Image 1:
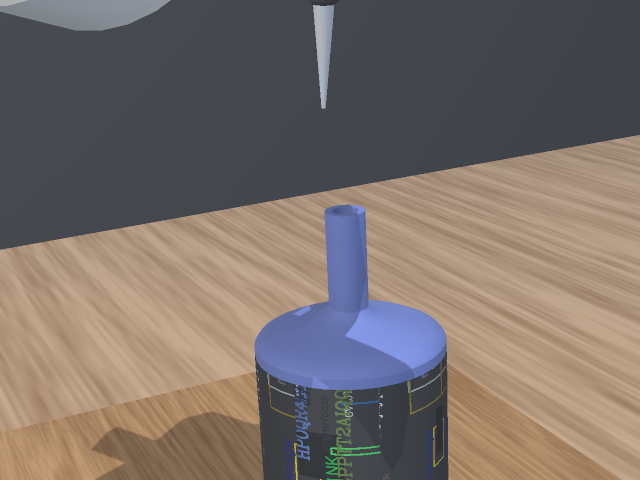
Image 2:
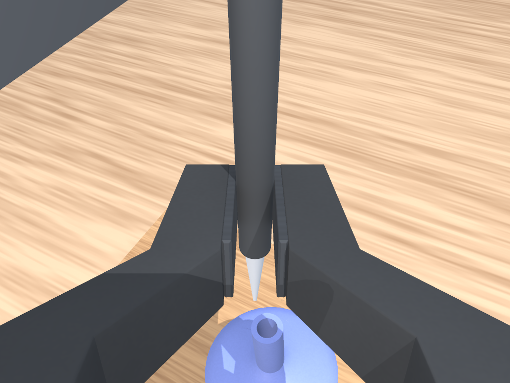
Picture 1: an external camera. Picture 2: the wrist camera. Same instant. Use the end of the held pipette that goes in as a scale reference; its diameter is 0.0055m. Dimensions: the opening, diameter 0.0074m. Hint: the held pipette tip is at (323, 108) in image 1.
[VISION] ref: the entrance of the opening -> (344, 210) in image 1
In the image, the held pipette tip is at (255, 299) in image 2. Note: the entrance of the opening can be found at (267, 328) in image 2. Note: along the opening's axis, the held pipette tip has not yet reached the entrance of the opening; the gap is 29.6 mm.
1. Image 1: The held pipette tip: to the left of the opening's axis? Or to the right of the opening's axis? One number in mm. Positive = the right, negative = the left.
-5
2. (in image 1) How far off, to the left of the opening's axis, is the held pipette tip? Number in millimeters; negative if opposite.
5
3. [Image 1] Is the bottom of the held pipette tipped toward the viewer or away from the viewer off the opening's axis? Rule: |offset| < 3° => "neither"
neither
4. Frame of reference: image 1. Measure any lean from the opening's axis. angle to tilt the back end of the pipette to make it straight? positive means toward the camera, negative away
-2°
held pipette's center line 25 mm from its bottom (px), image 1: (323, 13)
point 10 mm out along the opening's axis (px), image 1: (343, 175)
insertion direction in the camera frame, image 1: [0.05, 0.95, 0.31]
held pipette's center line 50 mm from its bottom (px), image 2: (255, 188)
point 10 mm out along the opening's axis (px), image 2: (265, 315)
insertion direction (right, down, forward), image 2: [0.06, 0.66, 0.75]
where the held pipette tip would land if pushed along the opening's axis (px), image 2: (260, 340)
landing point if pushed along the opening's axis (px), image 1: (328, 213)
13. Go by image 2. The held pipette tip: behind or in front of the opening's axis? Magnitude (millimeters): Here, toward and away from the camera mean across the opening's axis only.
in front, 4 mm
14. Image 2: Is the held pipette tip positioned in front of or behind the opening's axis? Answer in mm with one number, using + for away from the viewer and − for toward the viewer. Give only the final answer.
-4
